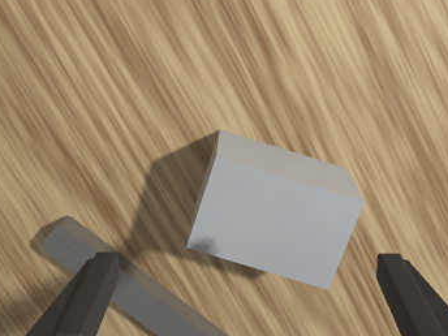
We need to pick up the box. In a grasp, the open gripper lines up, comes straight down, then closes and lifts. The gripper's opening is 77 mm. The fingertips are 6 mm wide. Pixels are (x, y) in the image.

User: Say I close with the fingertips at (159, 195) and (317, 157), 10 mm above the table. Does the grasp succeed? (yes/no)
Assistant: no
